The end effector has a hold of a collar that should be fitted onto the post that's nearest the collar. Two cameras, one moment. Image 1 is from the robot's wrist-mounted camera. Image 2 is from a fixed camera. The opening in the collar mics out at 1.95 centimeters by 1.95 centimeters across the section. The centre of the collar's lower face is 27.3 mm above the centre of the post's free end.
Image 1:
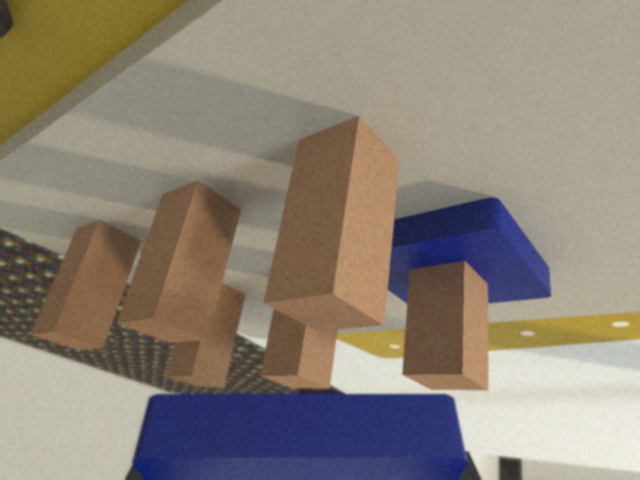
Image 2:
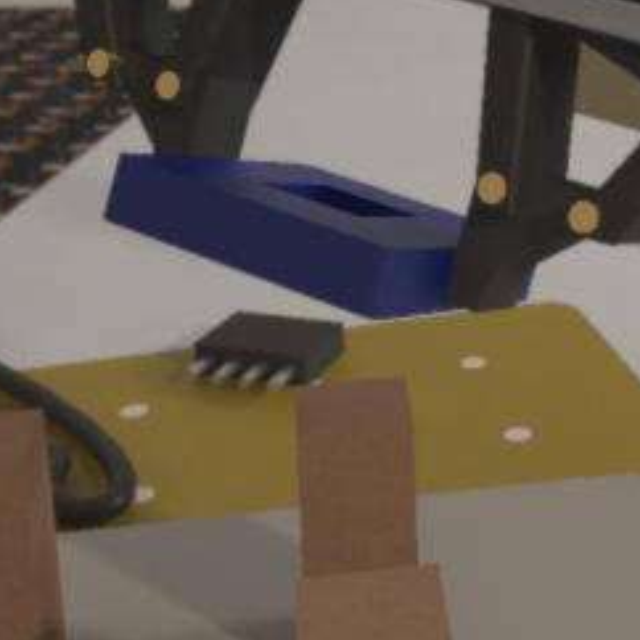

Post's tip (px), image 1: [323, 314]
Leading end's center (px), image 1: [304, 452]
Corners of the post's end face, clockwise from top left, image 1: [263, 303], [332, 293], [384, 325], [316, 330]
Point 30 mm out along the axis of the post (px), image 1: [300, 465]
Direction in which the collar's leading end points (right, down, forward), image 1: [0.00, -0.72, 0.70]
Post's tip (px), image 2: [352, 404]
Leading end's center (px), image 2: [326, 262]
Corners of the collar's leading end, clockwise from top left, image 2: [95, 217], [291, 217], [531, 301], [374, 322]
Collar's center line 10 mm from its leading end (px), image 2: [342, 202]
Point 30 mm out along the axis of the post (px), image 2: [345, 235]
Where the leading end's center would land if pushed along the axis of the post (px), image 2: [333, 418]
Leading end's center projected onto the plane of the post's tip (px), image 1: [324, 322]
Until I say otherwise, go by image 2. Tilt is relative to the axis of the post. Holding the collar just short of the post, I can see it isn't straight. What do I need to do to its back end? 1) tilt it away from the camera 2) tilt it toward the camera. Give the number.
2
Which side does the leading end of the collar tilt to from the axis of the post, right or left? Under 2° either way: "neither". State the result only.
Left
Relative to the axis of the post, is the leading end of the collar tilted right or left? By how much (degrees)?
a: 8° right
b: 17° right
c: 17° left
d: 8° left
c
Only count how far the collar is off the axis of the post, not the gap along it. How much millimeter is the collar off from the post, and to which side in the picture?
3 mm to the left
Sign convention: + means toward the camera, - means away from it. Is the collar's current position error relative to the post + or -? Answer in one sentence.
The error is +.
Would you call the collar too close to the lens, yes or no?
Yes
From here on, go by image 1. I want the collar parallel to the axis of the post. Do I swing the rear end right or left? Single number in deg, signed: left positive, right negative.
8
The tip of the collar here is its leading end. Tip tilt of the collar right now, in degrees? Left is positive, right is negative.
+8°
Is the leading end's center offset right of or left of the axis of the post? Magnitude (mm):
0 mm
